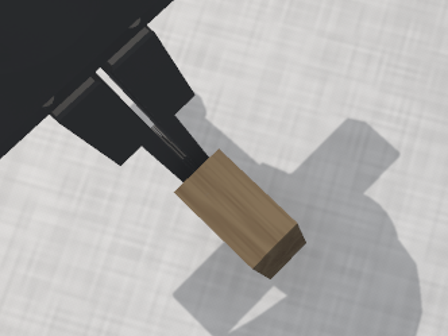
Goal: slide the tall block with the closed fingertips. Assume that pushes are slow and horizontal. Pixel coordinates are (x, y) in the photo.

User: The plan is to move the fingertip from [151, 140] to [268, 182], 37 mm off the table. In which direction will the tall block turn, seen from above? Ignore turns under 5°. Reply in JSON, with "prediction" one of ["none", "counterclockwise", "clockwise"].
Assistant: {"prediction": "clockwise"}

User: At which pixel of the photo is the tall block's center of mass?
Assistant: [247, 220]

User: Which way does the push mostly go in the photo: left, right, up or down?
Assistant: right
